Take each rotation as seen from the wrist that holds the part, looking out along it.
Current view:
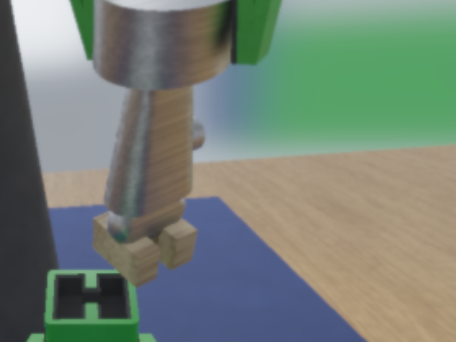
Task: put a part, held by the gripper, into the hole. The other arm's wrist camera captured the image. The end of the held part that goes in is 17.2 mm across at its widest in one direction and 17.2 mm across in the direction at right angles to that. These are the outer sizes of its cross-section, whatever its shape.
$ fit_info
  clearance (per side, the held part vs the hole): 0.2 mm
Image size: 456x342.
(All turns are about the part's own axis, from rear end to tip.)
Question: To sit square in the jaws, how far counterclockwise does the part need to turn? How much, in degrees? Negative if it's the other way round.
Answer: 25.9
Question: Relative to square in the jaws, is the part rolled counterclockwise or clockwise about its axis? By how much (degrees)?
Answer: Clockwise, 25.9°
